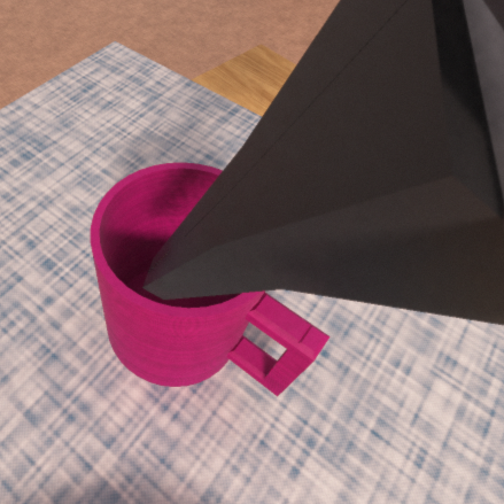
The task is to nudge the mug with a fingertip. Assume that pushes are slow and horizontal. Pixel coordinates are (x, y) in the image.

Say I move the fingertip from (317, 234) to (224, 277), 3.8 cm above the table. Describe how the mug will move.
It slides along with almost no turn.
